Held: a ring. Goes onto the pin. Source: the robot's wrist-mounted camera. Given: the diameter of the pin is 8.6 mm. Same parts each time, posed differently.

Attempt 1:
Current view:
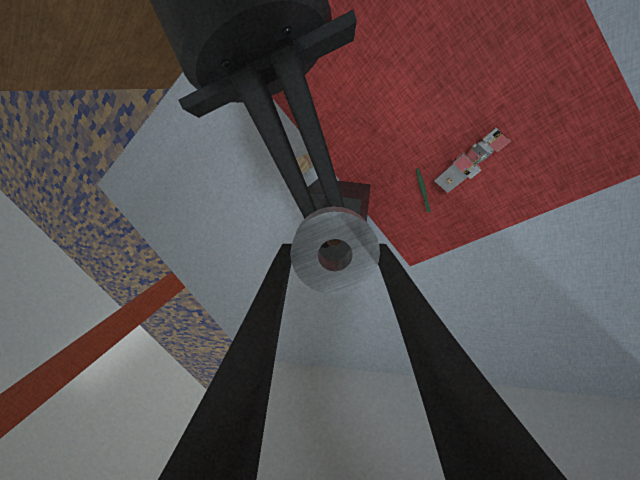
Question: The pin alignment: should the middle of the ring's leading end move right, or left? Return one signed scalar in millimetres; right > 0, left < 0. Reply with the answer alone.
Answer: +0.8

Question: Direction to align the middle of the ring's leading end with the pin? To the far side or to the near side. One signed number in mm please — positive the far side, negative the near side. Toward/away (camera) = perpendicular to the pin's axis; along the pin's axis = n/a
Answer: -2.7

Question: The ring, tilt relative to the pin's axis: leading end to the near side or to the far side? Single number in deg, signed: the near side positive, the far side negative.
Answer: 0.0
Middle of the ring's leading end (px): (333, 246)

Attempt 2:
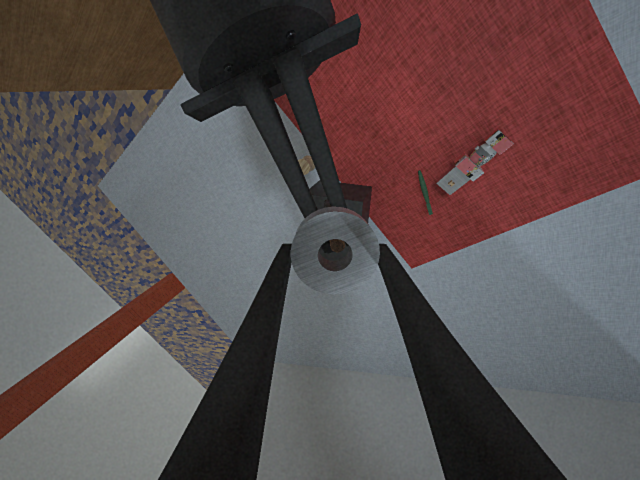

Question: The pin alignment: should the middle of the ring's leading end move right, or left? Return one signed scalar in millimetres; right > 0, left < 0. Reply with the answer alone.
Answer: +2.3

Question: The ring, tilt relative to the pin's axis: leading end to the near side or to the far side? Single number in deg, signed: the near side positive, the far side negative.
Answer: -0.1
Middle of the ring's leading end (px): (333, 246)

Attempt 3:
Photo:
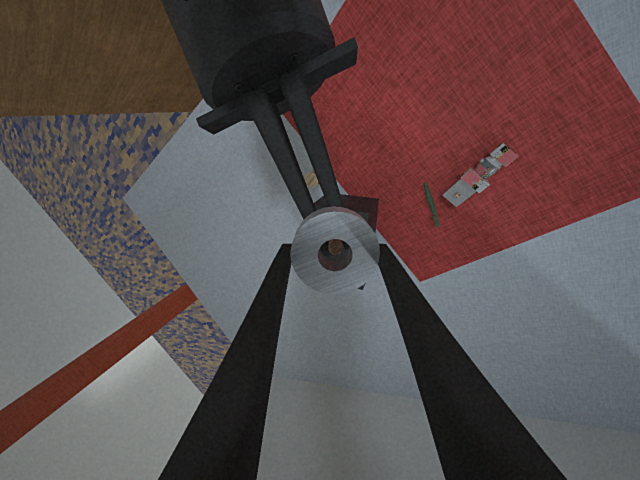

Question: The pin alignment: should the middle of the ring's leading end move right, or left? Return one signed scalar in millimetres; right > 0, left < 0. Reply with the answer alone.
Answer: +1.0

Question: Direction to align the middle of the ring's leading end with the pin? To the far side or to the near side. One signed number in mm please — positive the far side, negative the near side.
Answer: +2.7

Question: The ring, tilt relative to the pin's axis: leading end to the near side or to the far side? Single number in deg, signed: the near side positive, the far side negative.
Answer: +4.0
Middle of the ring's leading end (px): (333, 246)

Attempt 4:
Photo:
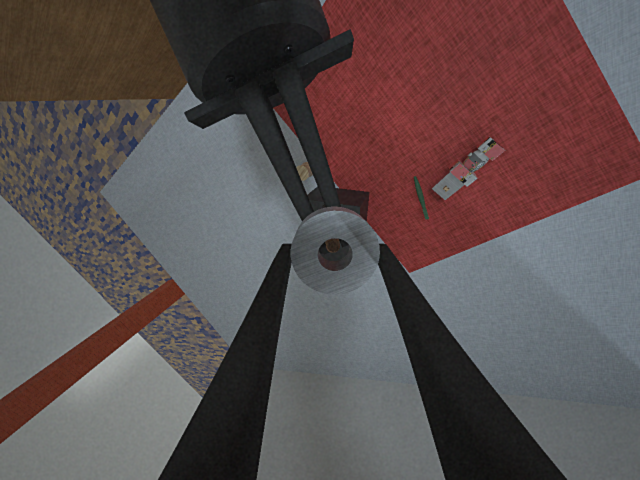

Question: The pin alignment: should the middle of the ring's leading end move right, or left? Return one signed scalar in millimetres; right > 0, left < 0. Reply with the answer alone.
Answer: -0.3

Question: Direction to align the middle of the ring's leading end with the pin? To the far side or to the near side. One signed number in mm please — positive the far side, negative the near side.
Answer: +1.7

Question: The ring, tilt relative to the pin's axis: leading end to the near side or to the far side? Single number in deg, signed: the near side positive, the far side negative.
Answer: 0.0
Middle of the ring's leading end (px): (333, 246)

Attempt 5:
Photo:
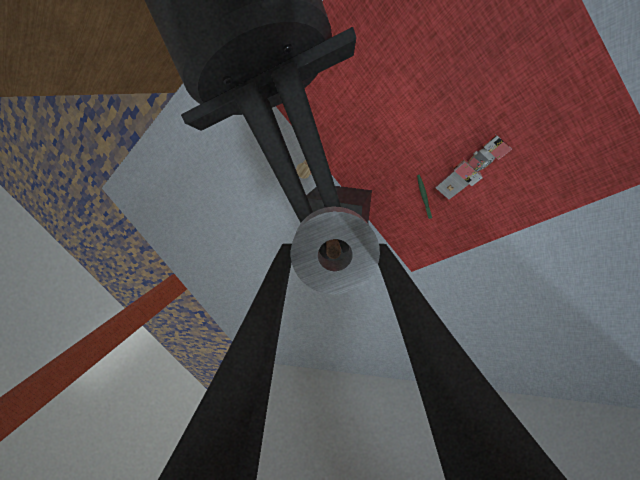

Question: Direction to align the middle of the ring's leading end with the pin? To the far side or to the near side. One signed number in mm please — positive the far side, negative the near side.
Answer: +4.4

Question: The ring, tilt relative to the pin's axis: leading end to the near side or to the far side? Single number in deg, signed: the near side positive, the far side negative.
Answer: +0.4
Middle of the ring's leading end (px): (333, 246)

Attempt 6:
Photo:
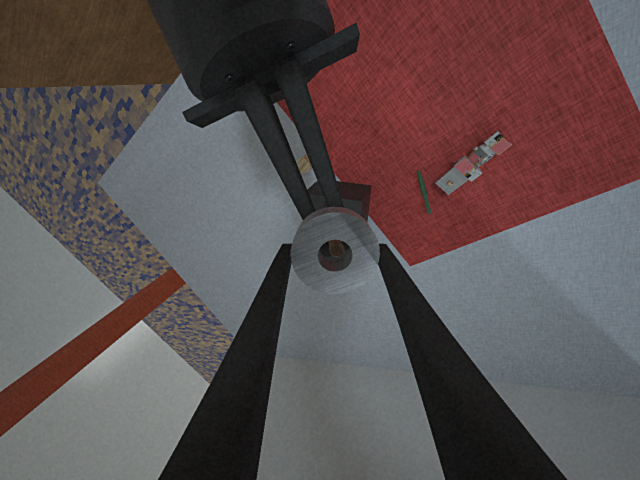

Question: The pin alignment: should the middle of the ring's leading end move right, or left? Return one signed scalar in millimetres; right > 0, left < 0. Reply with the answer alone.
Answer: +1.2

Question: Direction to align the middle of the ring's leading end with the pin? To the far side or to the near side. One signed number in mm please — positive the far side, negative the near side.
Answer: +4.4

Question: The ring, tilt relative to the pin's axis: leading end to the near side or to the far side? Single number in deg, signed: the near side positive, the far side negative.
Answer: -0.1
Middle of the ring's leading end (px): (333, 246)
